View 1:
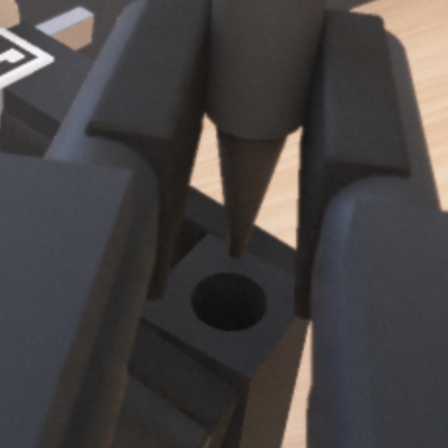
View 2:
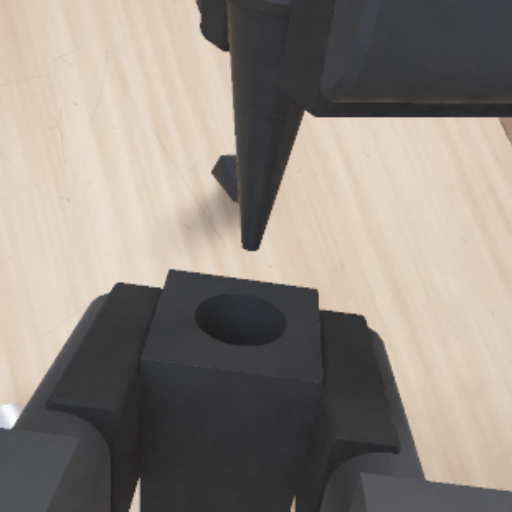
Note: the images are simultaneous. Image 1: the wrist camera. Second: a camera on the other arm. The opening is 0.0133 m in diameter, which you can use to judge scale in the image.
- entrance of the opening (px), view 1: x=229, y=300
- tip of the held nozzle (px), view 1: x=235, y=253
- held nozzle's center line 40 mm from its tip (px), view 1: x=264, y=36
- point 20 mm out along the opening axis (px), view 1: x=241, y=212
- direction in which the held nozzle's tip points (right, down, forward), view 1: [-0.13, 0.83, 0.54]
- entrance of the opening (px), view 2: x=241, y=318
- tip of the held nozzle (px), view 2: x=250, y=247
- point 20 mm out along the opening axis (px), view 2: x=259, y=180
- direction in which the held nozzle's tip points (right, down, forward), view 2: [-0.12, 0.75, 0.65]
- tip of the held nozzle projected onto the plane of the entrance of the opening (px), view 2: x=241, y=318
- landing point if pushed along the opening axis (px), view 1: x=229, y=300
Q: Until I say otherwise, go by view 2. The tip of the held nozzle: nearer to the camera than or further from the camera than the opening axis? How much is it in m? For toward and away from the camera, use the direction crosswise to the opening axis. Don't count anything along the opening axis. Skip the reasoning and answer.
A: 0.0000 m
